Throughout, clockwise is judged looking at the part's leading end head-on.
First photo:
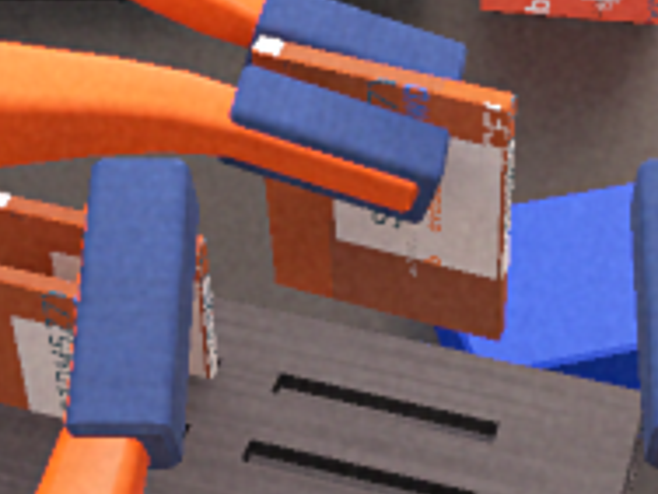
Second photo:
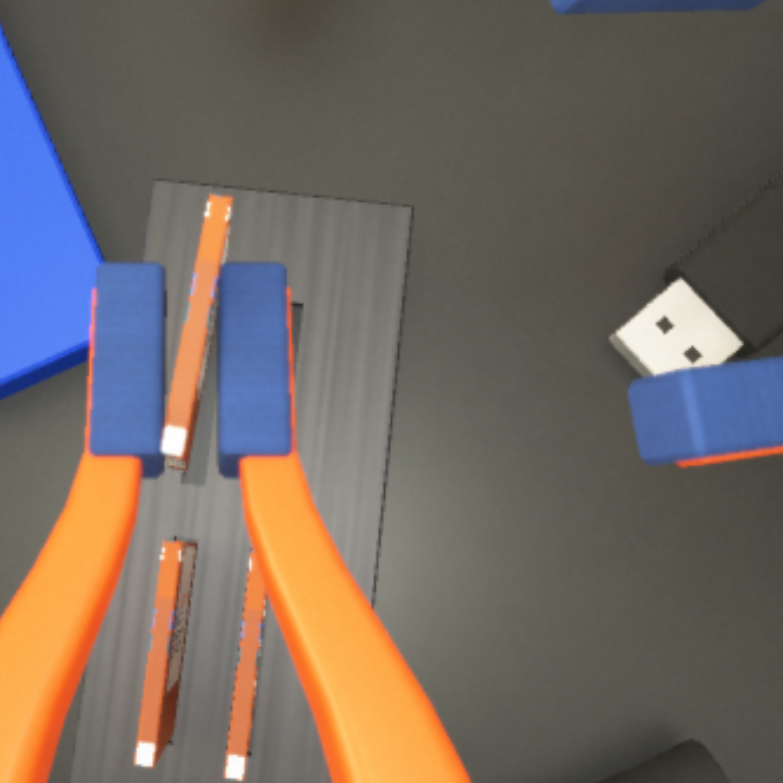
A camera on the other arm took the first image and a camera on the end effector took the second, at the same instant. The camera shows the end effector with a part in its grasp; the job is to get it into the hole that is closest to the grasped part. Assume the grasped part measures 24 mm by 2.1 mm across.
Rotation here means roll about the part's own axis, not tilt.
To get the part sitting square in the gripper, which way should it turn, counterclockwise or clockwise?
clockwise
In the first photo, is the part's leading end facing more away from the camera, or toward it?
away
